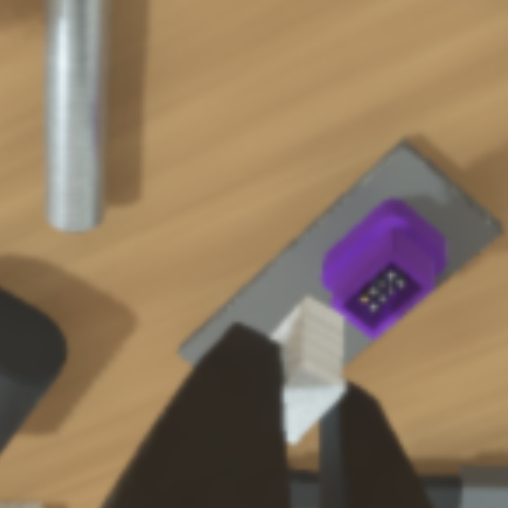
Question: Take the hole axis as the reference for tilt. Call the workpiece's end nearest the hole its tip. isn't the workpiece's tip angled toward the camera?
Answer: yes
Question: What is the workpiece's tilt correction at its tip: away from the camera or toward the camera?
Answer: The tip needs 4° away from the camera.
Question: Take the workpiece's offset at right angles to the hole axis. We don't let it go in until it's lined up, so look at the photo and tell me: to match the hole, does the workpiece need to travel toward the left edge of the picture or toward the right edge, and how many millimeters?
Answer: Toward the right edge, 11.2 mm
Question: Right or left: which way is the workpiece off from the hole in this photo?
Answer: It's off to the left.
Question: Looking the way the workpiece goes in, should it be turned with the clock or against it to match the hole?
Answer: With it
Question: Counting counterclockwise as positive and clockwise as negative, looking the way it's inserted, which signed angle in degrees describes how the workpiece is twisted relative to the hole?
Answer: 8°
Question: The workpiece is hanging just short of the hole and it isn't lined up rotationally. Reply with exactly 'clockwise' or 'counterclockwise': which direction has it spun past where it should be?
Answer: counterclockwise
